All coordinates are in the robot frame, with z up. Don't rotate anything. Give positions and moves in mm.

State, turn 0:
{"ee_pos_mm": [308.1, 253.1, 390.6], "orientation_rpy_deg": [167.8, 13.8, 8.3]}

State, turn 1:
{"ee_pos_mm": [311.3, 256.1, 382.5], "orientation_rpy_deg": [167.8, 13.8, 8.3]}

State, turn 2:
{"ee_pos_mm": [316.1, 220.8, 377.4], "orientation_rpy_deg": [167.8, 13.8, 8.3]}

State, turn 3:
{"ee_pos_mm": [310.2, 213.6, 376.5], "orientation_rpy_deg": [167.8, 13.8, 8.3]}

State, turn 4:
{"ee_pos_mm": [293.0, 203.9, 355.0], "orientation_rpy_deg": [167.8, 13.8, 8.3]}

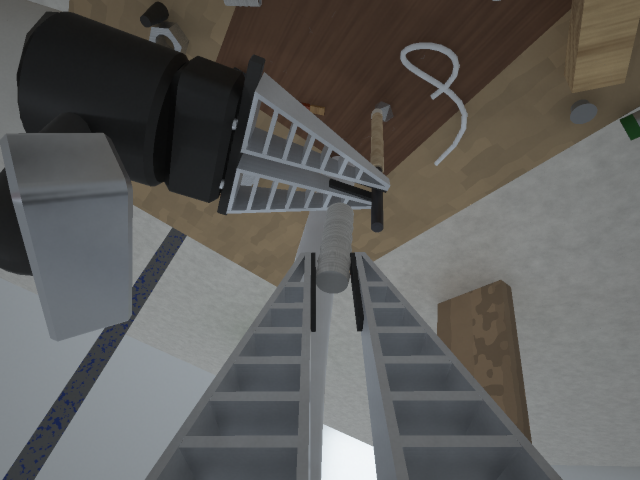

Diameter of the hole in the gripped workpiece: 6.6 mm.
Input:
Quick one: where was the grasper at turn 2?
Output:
[316.1, 220.8, 377.4]
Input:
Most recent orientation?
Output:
[167.8, 13.8, 8.3]
